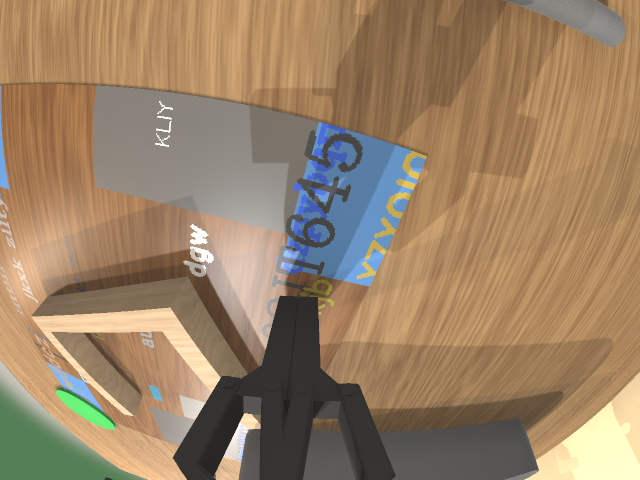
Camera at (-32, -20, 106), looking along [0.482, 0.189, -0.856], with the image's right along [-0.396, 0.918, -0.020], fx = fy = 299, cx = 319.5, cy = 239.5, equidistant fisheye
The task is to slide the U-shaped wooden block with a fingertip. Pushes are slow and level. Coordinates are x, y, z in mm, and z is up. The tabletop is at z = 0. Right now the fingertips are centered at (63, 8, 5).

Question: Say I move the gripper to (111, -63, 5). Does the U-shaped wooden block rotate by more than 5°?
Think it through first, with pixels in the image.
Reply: The push goes from (298, 308) to (153, 319).
In the image, it goes mostly left.
The center of mass is at (129, 352). Projected to the push's height, it's at (132, 345).
The push's line passes above the center of mass.
Pushing left, above the center of mass, turns it counterclockwise.
Answer: Yes.
